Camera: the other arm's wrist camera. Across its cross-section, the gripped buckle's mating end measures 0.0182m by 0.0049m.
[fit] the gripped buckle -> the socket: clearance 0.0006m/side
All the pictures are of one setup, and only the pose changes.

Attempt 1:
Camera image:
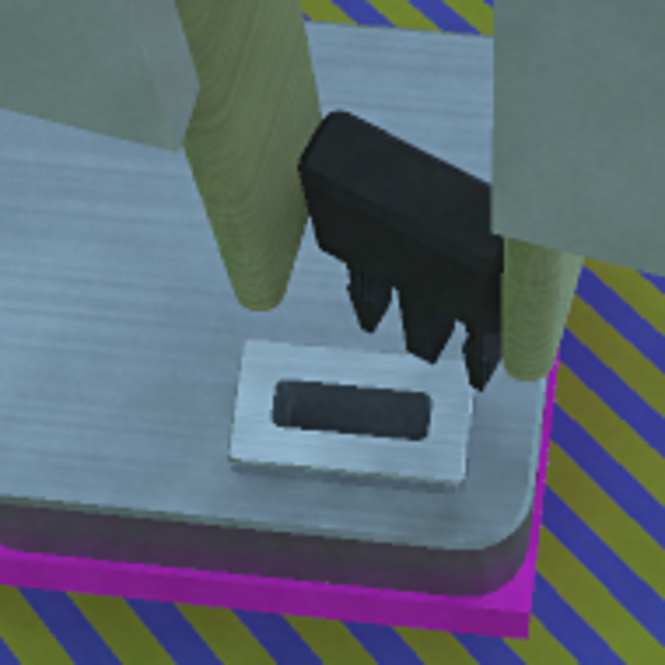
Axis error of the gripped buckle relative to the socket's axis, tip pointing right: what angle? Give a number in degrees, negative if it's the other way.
1

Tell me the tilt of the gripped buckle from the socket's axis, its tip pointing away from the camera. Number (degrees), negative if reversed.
1

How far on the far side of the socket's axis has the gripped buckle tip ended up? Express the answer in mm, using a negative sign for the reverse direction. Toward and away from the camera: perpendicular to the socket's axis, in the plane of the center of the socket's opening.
3

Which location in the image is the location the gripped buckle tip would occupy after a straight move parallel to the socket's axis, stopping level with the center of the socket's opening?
[433, 376]

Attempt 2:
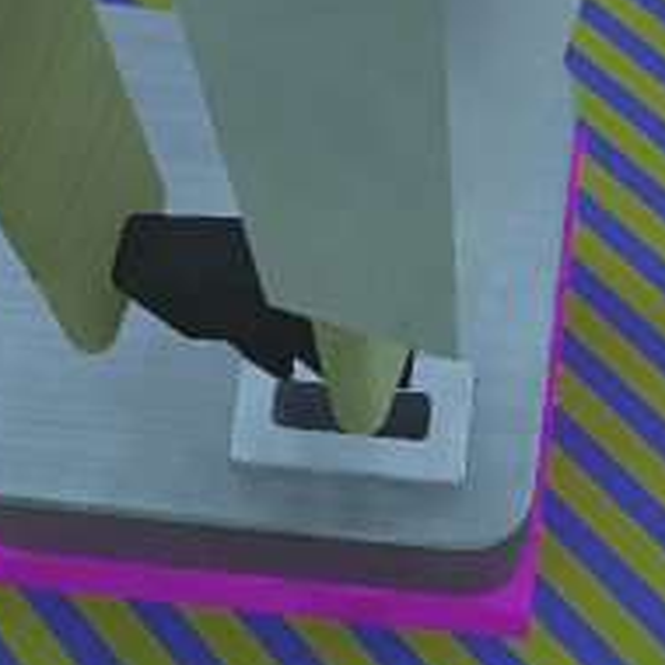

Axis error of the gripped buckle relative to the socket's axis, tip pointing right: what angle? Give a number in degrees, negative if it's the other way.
14

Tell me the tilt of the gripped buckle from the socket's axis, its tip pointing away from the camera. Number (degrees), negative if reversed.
2

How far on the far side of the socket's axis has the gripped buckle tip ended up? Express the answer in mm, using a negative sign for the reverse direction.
2

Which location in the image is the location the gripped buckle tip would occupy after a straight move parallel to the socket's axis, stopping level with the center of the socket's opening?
[352, 392]

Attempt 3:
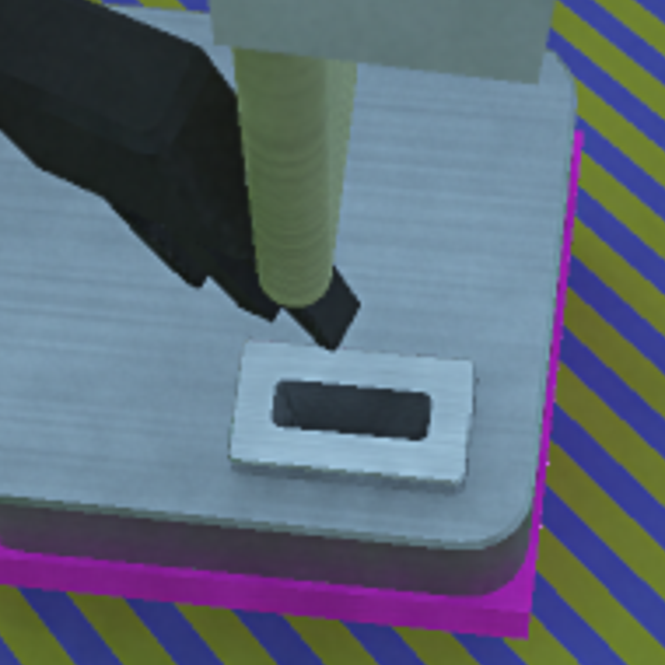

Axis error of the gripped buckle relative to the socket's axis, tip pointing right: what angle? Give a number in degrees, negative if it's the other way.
13

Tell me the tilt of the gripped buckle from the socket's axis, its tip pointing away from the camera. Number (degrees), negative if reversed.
-5

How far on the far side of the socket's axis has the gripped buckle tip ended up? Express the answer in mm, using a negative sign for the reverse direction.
-10

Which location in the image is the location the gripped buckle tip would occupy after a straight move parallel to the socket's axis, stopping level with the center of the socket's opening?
[332, 496]
